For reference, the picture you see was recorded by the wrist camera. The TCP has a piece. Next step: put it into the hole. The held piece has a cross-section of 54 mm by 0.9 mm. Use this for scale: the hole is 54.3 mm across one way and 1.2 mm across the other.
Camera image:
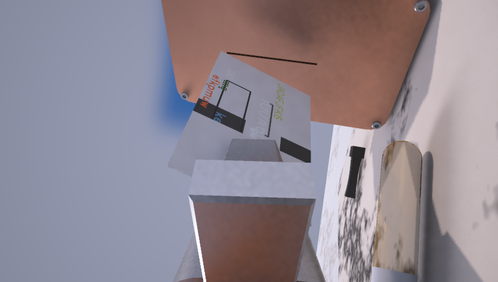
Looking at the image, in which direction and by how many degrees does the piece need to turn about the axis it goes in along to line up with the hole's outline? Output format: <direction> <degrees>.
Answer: counterclockwise 24.4
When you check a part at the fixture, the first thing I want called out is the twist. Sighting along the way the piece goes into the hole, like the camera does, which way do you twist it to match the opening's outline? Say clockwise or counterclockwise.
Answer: counterclockwise
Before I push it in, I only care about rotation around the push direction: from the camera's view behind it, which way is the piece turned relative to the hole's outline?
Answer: Clockwise
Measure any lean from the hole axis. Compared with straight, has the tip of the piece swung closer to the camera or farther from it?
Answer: farther
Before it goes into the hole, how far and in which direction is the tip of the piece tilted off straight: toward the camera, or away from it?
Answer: 5.5° away from the camera
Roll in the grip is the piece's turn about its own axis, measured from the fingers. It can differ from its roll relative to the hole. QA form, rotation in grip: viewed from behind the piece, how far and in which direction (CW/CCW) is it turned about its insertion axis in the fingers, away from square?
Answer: 24.7° CW
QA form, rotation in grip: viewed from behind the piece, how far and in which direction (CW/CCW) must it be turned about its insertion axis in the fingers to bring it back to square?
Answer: 24.7° CCW
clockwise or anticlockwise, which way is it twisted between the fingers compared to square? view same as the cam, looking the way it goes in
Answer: clockwise
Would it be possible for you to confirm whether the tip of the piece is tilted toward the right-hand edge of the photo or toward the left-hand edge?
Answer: It is tilted toward the left-hand edge.
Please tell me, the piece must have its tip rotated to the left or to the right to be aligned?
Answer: To the right.
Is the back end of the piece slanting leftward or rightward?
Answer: It slants rightward.
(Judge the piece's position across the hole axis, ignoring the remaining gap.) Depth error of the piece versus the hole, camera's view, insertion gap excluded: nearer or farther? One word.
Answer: nearer
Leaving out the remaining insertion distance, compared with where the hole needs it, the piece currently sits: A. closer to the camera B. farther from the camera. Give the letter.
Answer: A
